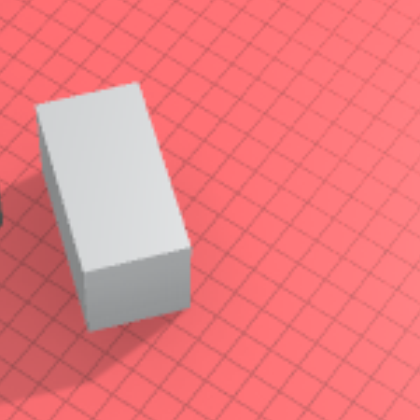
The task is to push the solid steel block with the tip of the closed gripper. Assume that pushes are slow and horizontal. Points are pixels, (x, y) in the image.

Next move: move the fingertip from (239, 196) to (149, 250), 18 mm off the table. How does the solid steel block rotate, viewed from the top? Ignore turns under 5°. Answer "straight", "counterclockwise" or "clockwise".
clockwise
